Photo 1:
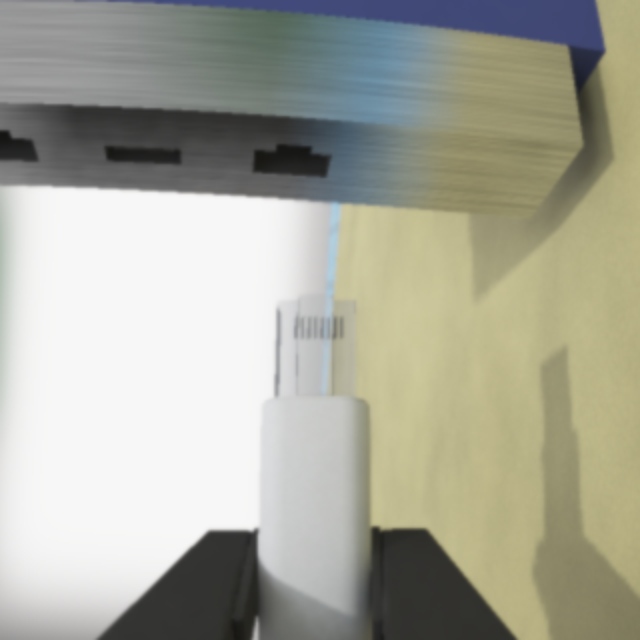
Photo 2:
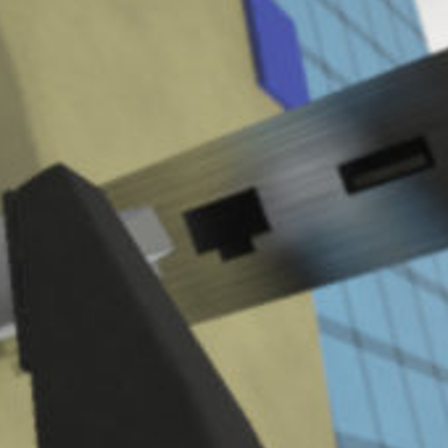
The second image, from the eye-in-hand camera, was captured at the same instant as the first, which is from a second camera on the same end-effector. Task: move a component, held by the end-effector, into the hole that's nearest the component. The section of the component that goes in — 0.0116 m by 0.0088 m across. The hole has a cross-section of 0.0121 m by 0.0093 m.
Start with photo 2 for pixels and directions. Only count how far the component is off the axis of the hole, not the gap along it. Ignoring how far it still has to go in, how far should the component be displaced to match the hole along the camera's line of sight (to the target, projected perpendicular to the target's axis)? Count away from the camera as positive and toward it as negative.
-4.8 mm
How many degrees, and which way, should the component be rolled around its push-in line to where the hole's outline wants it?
10° clockwise.
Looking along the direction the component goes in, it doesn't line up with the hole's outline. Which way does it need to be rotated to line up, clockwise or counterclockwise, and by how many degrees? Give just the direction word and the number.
clockwise 10
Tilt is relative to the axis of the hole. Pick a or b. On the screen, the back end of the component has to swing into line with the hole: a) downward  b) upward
a
